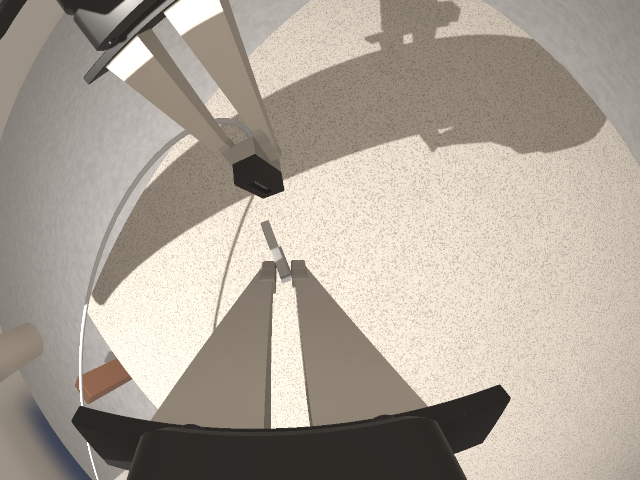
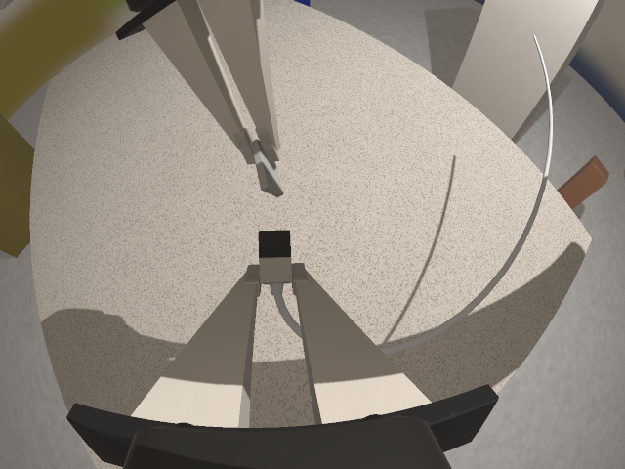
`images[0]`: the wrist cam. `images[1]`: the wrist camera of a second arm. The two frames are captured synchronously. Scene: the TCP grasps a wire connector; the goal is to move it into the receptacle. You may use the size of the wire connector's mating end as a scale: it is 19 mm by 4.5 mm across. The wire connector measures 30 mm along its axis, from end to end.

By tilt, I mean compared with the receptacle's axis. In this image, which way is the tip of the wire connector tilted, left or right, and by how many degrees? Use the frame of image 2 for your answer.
Right, 12 degrees
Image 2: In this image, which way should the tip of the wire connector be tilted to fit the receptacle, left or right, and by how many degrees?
Left, 12 degrees
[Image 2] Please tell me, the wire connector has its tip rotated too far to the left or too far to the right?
Too far to the right.
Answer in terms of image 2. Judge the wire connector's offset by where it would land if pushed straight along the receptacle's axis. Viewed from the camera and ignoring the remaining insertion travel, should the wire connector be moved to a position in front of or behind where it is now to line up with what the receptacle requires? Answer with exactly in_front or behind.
behind
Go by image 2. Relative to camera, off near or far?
Near
